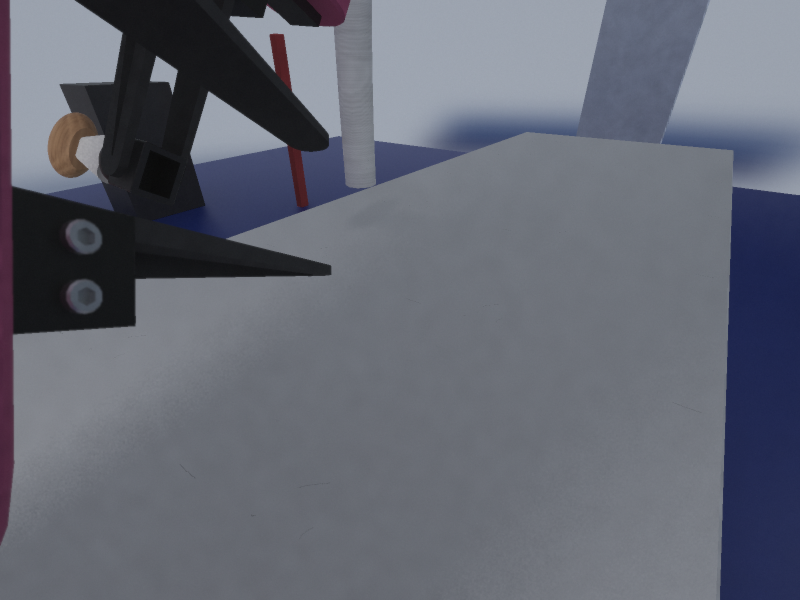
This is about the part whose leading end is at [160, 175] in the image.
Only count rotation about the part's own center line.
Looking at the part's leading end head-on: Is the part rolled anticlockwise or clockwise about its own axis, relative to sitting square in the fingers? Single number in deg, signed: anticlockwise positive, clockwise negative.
-4.6

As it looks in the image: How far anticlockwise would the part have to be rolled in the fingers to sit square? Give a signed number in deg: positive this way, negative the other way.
4.6
